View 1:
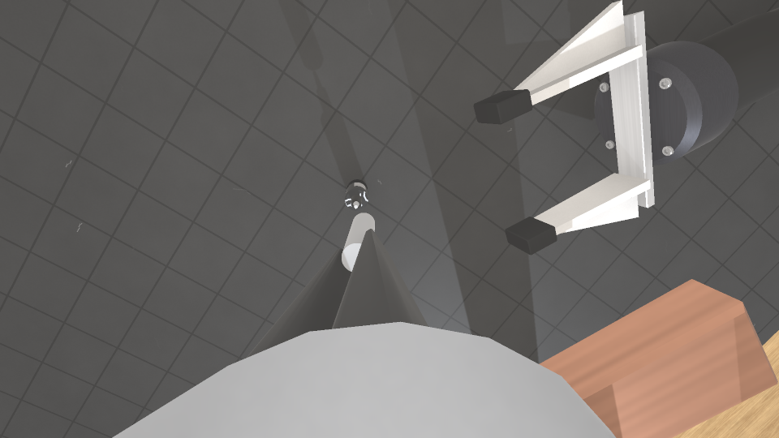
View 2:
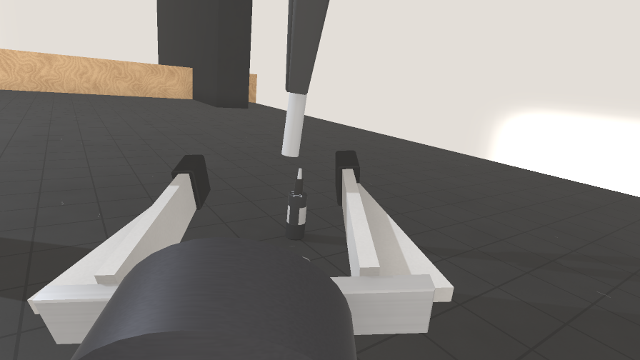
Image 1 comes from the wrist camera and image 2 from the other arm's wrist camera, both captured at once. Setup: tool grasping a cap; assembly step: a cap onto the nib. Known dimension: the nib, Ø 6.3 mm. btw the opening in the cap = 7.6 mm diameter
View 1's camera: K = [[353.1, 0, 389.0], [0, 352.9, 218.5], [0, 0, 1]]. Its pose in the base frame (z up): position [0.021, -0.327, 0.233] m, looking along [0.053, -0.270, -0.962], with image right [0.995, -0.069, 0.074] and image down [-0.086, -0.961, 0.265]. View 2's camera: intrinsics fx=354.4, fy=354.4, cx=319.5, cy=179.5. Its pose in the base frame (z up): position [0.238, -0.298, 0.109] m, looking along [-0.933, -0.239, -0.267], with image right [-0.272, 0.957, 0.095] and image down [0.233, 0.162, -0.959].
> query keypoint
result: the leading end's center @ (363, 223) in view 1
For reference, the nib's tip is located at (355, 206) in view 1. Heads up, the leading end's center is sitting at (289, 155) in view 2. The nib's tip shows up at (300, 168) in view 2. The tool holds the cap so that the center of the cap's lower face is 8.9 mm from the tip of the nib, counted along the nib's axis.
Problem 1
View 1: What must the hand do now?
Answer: Tilt the cap's back end 3° right and 2° toward the bottom of the picture, pivoting on its leading end. Move the cap 0.0040 m left and 0.0066 m toward the top of the picture. Then guide it straight on.
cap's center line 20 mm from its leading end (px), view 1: (361, 233)
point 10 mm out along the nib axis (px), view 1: (355, 211)
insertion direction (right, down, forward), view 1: [-0.07, -0.26, 0.96]
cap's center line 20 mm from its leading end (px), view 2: (293, 125)
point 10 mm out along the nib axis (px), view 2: (301, 154)
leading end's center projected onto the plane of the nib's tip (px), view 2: (289, 168)
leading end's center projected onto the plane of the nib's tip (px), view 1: (363, 218)
